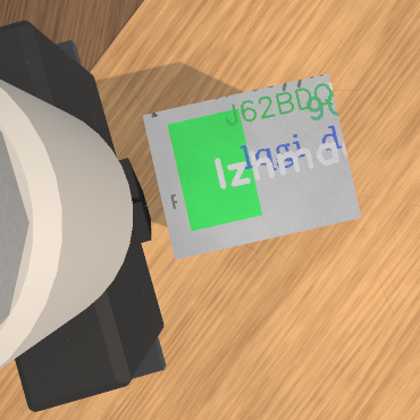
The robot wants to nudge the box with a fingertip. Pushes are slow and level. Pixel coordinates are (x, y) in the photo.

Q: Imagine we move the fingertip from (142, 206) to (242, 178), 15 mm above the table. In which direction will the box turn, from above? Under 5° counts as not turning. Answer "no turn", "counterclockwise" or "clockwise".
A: no turn
